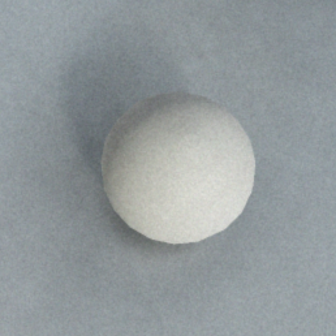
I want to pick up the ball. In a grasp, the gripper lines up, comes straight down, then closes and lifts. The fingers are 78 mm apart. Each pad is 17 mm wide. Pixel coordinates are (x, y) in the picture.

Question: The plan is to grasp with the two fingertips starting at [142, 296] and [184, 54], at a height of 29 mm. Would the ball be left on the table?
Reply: No
